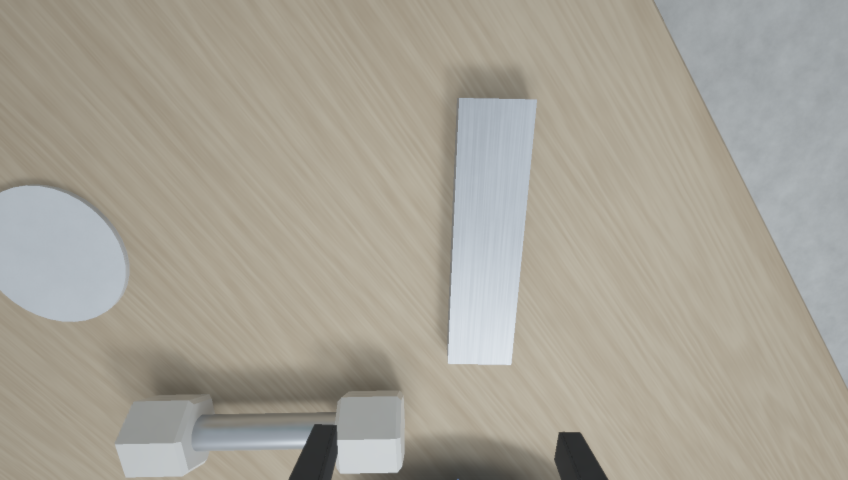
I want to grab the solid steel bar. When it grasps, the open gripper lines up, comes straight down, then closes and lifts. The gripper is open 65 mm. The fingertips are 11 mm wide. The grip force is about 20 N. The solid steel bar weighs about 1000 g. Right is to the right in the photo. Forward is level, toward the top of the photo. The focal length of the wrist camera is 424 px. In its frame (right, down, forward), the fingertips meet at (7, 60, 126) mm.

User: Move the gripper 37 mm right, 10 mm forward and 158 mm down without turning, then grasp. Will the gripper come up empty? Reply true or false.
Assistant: false

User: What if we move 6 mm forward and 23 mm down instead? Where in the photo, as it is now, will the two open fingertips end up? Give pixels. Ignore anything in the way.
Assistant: (349, 374) and (538, 380)

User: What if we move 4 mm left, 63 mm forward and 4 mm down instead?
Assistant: (310, 230) and (562, 239)

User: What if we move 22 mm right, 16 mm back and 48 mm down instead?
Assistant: (416, 381) and (571, 386)
